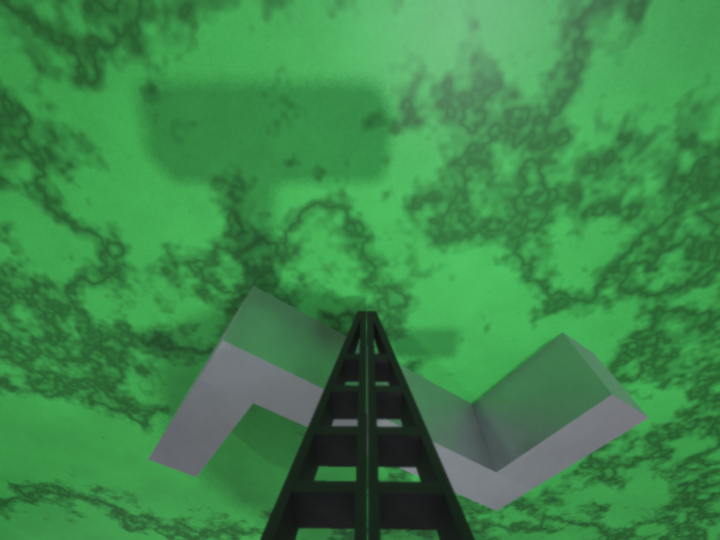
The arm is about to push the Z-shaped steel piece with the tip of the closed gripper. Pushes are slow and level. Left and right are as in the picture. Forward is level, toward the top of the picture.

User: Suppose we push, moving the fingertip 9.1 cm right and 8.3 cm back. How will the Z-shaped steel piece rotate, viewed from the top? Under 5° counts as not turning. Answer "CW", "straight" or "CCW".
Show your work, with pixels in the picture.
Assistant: The push goes from [366, 319] to [559, 465].
In the picture, it goes mostly right.
The center of mass is at [381, 404]. Projected to the push's height, it's at [380, 400].
The push's line passes above the center of mass.
Pushing right, above the center of mass, turns it clockwise.
Answer: CW
